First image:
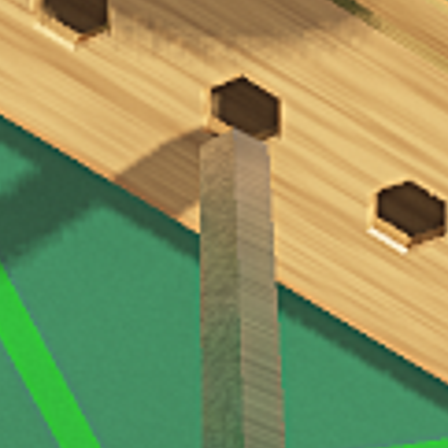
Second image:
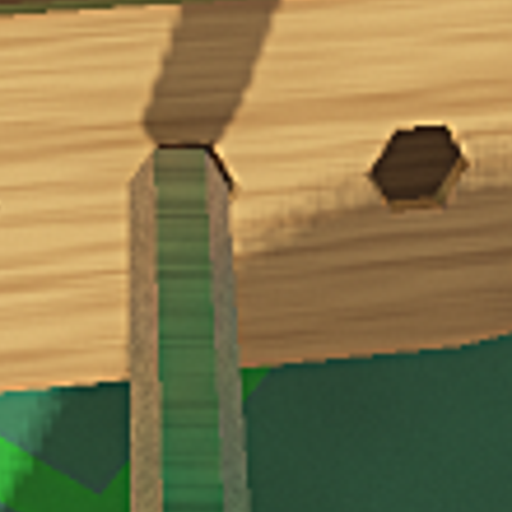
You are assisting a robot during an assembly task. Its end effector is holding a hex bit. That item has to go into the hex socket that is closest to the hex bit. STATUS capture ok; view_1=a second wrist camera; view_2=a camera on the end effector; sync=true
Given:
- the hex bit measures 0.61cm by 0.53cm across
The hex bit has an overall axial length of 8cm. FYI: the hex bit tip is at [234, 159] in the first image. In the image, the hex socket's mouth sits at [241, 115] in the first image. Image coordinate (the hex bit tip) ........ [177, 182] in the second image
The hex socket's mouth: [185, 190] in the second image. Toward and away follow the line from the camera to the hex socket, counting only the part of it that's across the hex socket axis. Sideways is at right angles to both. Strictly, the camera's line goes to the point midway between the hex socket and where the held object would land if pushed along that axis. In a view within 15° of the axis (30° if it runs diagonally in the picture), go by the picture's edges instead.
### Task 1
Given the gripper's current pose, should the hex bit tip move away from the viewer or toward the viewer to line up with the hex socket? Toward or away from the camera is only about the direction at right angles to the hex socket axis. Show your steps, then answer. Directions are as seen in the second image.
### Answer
The second image: tip at [177, 182], hex socket at [185, 190]
The first image: tip at [234, 159], hex socket at [241, 115]
Let g be the gap along the axis, d the offset away from the second image's camera, and s the offset to the right in the second image
s ≈ -0.2 mm
In the second image it looks -0.6 mm out along the axis: 0.46 g + 0.89 d = -0.6
In the first image it looks 3.4 mm out along the axis: 0.58 g - 0.77 d + 0.26 s = 3.4
Solving: g = 3.0 mm, d = -2.2 mm
So: Away
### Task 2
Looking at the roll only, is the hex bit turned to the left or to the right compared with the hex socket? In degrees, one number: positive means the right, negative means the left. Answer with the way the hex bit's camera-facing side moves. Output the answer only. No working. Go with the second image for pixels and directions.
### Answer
0
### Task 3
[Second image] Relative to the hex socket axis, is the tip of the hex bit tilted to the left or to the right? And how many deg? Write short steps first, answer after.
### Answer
Tip at [177, 182]
30 mm back along its center line: [189, 491]
If it were straight, that would be at [312, 413]
The difference has a component of 146.6 px to the left
At about 19.36 px/mm, that's 146.6 / 19.36 = 7.6 mm
Its tail end leans asin(7.6 / 30) = 15° that way, so its tip points to the right
So: 15° right
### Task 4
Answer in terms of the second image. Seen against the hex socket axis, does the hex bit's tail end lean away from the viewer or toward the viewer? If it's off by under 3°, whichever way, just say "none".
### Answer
none
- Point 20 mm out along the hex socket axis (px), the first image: [174, 267]
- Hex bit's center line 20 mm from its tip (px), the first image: [239, 315]
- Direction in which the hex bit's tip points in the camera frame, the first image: [-0.03, -0.61, 0.79]
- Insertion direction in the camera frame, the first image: [0.23, -0.62, 0.75]
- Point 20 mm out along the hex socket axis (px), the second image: [269, 332]
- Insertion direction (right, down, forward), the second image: [-0.24, -0.48, 0.84]
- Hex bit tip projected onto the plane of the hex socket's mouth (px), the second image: [167, 163]
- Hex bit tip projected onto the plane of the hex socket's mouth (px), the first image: [243, 139]
